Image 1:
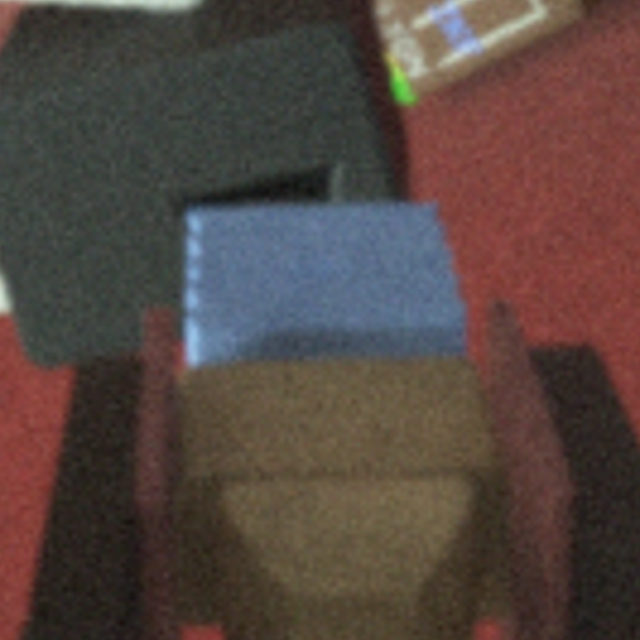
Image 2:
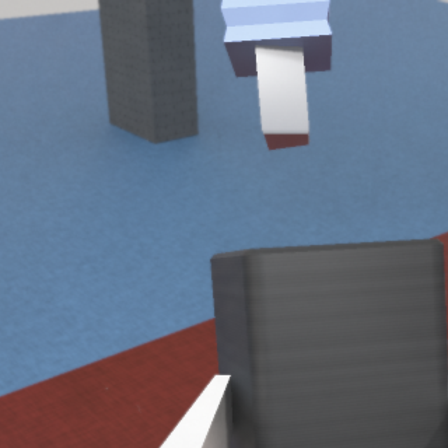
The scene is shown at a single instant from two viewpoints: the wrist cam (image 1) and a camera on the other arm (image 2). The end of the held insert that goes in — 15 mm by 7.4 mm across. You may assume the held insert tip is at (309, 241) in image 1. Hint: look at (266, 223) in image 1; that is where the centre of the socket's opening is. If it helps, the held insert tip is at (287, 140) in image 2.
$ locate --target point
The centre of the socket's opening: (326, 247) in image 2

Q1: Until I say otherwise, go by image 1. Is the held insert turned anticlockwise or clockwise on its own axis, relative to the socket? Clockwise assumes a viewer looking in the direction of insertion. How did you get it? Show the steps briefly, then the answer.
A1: Across its tip, its midline runs from (232, 243) to (387, 239)
Matched to the socket, that would run from (234, 260) to (385, 222)
So it's rolled about 14° clockwise
Answer: Clockwise

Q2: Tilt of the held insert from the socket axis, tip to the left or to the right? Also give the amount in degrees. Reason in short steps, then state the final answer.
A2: Tip at (309, 241)
50 mm back along its center line: (340, 526)
If it were straight, that would be at (291, 537)
The difference has a component of 47.6 px to the right
At about 15.45 px/mm, that's 47.6 / 15.45 = 3.1 mm
Its rear end leans asin(3.1 / 50) = 4° that way, so its tip points to the left
Answer: Left, 4 deg

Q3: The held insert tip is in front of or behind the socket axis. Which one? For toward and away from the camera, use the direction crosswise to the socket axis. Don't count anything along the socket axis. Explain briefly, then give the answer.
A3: Image 1: tip at (309, 241), socket at (266, 223)
Image 2: tip at (287, 140), socket at (326, 247)
Let g be the gap along the axis, d the offset away from image 1's camera, and s the offset to the right in image 1
s ≈ 4.1 mm
In image 1 it looks 1.1 mm out along the axis: 0.38 g + 0.93 d - 0.02 s = 1.1
In image 2 it looks 17.7 mm out along the axis: 1.0 g - 0.01 s = 17.7
Solving: g = 17.7 mm, d = -6.0 mm
Answer: In front

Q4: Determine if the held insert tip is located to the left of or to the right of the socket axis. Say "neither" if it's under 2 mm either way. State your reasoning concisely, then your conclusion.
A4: Tip at (309, 241), socket at (266, 223)
Gap along the axis ≈ 17.8 mm
Pushed straight in, it lands at (314, 170)
Its miss has a component of 42.9 px to the right
Scale that way ≈ 10.41 px/mm
Offset = 42.9 / 10.41 = 4.1 mm
Answer: Right

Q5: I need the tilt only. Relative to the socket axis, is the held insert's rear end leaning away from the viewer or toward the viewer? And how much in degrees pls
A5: Toward, 1 deg

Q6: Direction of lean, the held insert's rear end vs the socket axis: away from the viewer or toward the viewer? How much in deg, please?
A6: Toward, 1 deg
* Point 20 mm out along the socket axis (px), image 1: (256, 309)
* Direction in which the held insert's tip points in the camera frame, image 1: [0.01, -0.24, 0.97]
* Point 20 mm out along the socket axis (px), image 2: (319, 120)
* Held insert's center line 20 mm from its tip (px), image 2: (277, 17)
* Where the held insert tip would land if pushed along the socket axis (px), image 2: (294, 249)

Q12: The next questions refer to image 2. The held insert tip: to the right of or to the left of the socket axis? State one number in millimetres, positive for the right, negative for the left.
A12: -5.4

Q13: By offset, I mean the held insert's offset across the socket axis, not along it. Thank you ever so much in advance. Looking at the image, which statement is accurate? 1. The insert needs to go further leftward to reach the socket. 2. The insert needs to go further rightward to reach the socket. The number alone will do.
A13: 2
